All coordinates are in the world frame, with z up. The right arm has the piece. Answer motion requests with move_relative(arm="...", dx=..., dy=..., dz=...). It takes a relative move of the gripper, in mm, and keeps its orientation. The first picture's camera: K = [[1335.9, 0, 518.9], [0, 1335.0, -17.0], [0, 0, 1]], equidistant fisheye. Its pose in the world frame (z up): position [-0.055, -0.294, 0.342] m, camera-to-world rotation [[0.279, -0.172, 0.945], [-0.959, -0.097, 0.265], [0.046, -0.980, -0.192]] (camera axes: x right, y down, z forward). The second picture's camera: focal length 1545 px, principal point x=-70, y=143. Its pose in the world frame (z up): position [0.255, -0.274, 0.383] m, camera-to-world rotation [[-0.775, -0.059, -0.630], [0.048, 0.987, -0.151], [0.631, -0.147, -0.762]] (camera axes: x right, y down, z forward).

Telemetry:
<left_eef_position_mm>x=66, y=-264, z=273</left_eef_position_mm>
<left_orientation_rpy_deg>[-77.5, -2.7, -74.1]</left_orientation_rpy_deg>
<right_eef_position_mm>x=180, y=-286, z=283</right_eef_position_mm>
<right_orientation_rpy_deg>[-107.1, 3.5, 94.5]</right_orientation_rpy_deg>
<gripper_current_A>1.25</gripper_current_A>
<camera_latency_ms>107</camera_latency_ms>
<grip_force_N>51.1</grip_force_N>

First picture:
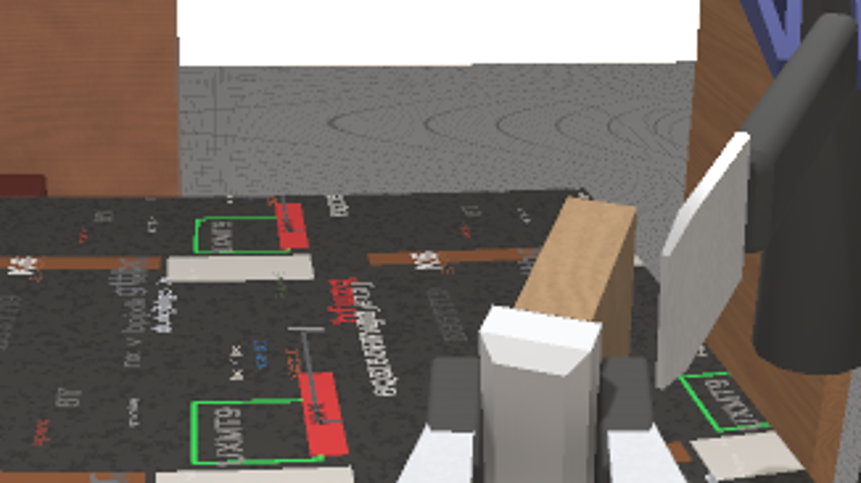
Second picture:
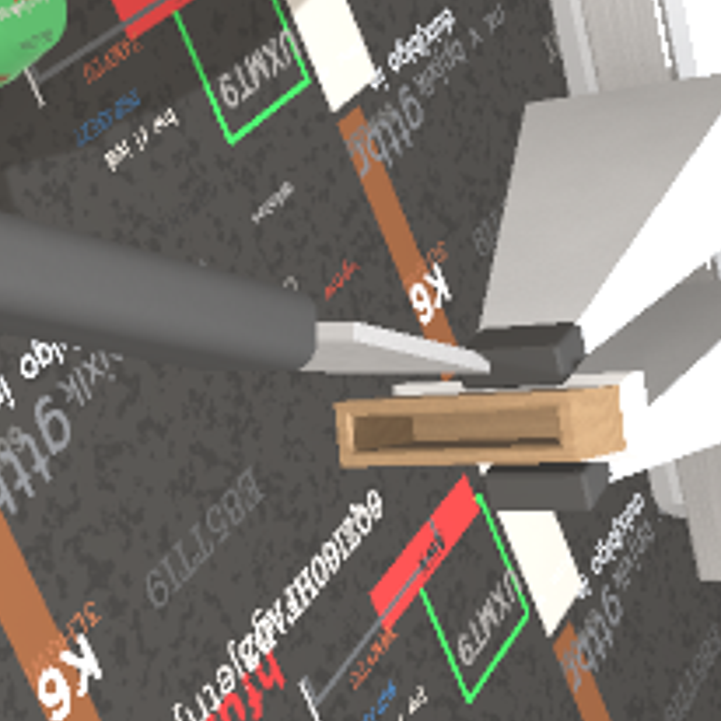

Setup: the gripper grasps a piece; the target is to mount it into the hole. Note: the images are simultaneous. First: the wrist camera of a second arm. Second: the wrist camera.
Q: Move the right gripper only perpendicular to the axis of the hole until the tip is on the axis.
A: move_relative(arm="right", dx=-1, dy=8, dz=3)
